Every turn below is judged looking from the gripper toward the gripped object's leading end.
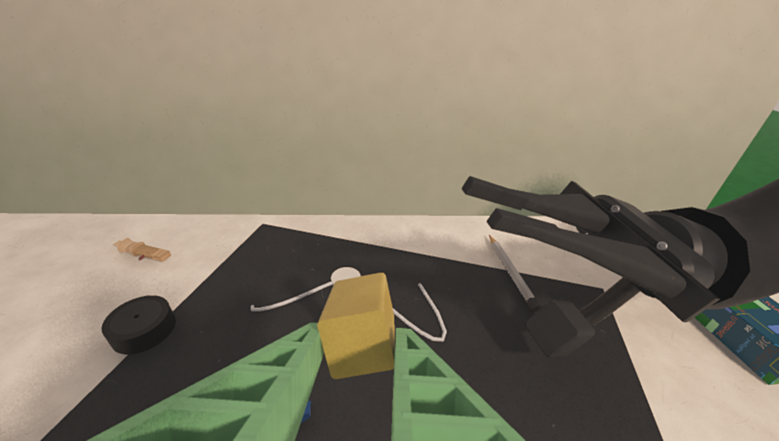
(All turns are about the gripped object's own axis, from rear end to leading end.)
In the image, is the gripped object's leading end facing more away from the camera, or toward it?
away

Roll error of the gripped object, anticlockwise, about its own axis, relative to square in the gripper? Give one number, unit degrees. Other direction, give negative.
14

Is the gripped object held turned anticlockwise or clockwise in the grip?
anticlockwise
